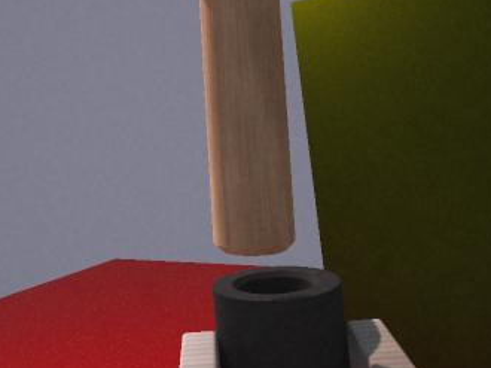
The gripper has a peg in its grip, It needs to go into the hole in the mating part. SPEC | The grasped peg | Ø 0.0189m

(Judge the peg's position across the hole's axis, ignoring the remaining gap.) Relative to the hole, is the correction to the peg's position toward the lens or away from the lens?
Away from the lens

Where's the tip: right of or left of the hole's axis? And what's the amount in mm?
4.0 mm left

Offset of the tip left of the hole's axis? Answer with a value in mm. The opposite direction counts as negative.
4.0

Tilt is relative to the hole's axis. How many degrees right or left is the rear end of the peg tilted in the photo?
2° right.
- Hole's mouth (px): (274, 281)
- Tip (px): (254, 249)
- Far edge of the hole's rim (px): (273, 272)
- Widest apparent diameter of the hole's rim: 75 px
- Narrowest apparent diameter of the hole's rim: 20 px
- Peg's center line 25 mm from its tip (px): (247, 141)
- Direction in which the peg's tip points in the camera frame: [0.05, 1.00, -0.05]
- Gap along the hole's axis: 11.9 mm
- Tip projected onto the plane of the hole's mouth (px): (260, 301)
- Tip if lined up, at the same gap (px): (269, 235)
